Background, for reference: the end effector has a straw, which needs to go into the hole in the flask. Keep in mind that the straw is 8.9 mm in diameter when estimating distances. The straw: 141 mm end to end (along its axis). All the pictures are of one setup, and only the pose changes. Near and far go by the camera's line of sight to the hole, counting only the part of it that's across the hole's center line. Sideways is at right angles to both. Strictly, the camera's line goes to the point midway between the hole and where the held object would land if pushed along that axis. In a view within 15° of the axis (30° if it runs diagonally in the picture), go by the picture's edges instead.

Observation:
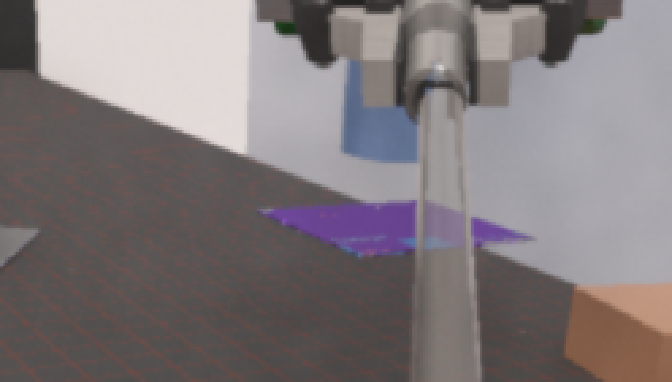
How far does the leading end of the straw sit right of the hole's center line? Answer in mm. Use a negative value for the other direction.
1

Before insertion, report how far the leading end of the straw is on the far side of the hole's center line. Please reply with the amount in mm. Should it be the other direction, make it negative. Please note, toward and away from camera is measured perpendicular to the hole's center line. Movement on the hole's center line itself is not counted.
0

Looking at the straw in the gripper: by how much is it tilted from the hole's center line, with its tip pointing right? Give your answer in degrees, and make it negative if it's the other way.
-0.6
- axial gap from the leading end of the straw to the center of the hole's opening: 8 mm

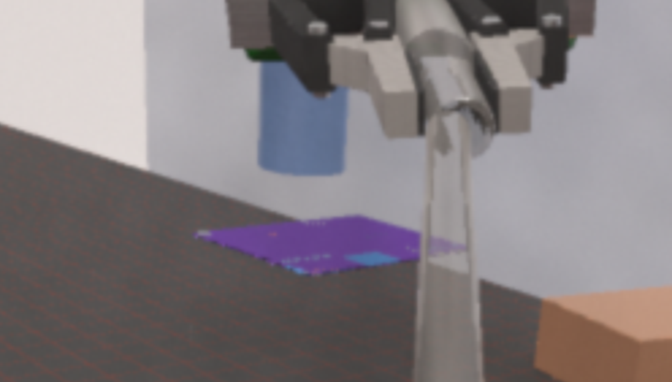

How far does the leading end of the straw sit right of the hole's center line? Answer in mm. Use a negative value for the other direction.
-3

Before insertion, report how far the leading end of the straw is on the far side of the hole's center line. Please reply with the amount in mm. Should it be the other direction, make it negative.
-2

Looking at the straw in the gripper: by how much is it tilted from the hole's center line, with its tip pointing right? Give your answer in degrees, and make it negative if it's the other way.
6.2
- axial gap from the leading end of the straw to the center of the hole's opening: 4 mm

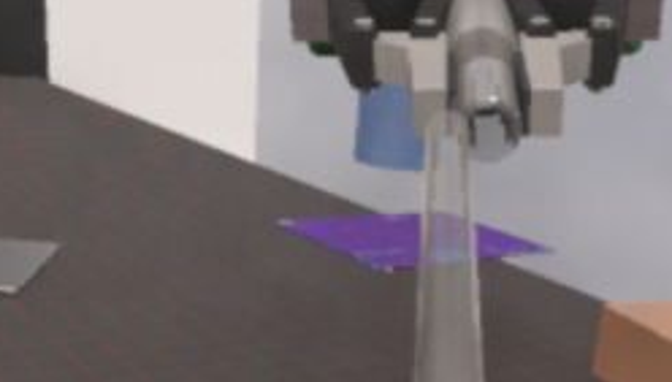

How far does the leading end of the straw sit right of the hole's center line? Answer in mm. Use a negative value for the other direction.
-8

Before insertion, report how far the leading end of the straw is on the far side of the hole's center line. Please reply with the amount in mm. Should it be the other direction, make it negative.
-1

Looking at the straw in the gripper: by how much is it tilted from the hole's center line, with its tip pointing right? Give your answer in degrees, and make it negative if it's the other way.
0.0
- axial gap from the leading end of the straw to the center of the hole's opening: 2 mm

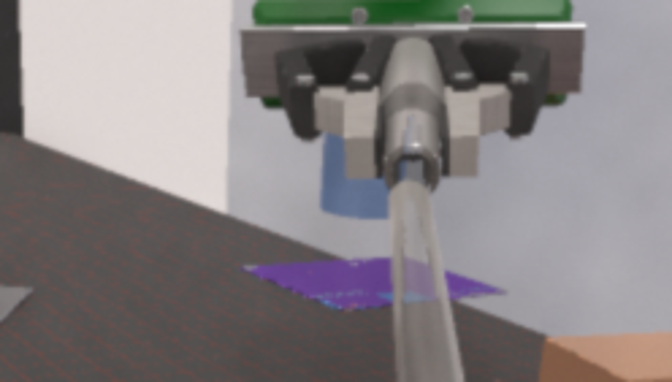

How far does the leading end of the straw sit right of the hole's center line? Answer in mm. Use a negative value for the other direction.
0

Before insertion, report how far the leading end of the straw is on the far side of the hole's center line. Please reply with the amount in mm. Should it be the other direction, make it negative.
-1

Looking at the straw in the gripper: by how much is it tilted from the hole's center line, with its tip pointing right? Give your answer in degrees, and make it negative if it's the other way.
-2.0
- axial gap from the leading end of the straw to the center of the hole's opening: 24 mm
